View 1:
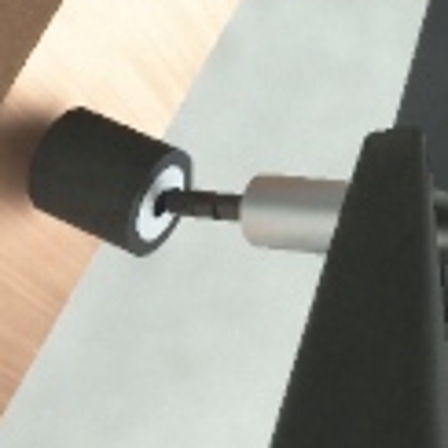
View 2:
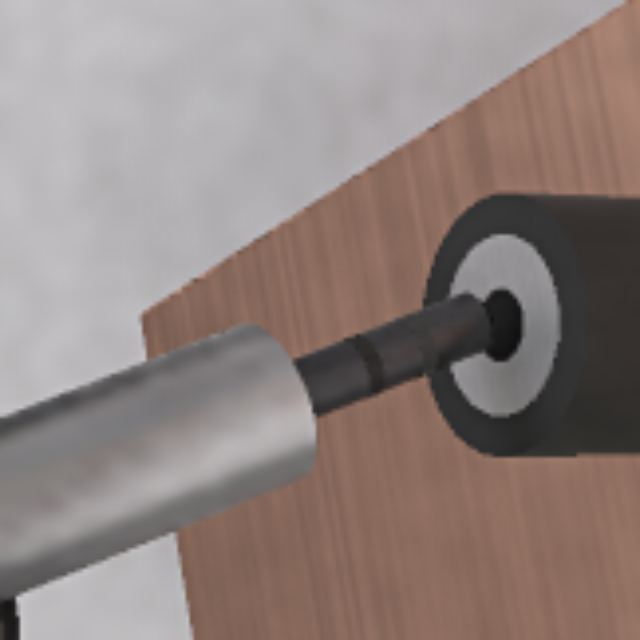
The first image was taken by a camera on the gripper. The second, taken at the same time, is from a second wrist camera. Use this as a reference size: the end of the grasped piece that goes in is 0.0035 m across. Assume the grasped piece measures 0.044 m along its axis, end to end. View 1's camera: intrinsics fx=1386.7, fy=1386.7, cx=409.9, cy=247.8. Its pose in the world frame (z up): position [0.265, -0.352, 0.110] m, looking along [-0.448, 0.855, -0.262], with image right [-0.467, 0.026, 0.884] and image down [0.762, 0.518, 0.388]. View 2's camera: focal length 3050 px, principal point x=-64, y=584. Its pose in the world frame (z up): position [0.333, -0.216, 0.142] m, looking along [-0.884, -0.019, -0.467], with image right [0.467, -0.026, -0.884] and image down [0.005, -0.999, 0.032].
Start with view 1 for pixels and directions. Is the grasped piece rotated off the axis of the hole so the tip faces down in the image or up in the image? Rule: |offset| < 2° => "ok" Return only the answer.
Down
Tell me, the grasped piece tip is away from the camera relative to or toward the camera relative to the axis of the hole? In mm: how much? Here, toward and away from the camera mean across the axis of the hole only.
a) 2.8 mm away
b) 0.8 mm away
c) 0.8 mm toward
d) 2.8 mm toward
b
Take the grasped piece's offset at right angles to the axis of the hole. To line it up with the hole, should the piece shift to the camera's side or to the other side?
the camera's side
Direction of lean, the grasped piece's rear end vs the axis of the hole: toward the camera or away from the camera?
Toward
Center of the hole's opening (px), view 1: x=161, y=203
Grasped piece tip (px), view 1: x=169, y=201
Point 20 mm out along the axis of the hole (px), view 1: x=297, y=265
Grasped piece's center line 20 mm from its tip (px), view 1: x=302, y=214
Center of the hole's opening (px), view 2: x=501, y=325
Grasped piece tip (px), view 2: x=481, y=319
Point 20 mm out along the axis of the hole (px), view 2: x=200, y=322
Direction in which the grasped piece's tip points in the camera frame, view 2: [0.88, -0.35, 0.32]
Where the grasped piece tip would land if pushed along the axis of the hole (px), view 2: x=489, y=319
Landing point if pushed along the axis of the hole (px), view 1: x=166, y=199
